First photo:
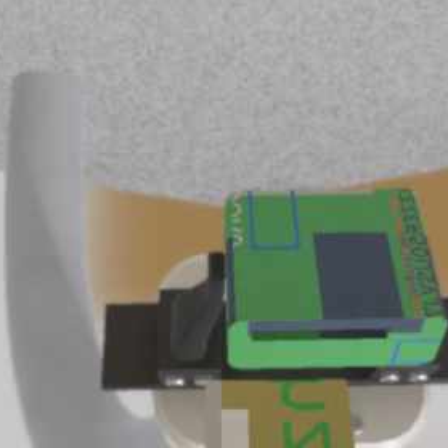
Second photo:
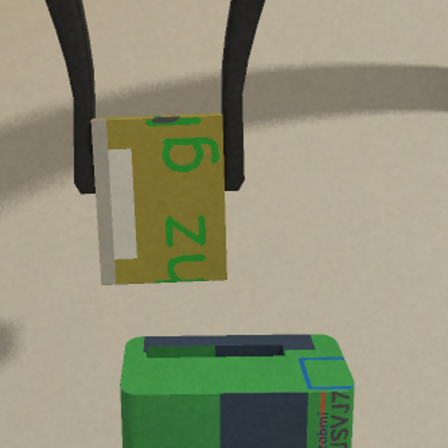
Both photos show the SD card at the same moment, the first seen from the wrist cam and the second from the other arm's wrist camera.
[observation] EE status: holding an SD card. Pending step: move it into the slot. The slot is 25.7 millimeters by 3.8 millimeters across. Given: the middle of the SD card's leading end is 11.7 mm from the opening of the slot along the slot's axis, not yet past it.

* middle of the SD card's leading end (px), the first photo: (275,382)
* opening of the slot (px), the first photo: (320,335)
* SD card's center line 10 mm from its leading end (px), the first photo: (278,441)
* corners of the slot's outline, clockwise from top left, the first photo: (251,331), (390,328), (387,338), (250,341)
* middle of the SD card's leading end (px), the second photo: (164,280)
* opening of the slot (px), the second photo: (215,351)
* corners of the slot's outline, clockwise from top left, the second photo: (147,346), (282,344), (285,355), (146,358)
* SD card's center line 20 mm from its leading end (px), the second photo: (159,179)
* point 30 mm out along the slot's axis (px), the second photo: (214,199)
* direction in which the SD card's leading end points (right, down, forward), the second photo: [0.04, 0.98, 0.17]
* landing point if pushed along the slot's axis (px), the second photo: (165,335)
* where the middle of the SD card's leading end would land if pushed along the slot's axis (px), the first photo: (271,320)
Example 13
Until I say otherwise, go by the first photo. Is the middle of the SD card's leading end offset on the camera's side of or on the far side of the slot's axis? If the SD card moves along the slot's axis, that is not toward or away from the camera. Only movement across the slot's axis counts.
camera's side
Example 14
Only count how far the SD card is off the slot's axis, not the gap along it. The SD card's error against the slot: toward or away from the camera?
Toward
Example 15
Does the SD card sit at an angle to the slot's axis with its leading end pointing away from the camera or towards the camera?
away
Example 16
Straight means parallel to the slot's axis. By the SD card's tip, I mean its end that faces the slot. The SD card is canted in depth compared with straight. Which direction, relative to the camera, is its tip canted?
Away from the camera
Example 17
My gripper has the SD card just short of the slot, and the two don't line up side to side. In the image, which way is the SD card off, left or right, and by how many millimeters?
Left, 8.7 mm
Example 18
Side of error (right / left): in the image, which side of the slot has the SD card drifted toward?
Left
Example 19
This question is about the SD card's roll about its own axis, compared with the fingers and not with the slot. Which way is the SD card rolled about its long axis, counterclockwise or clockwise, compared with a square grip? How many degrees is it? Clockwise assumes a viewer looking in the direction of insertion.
0 degrees
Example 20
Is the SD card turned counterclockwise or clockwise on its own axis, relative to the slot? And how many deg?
1 degree counterclockwise
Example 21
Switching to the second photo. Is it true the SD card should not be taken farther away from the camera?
Yes
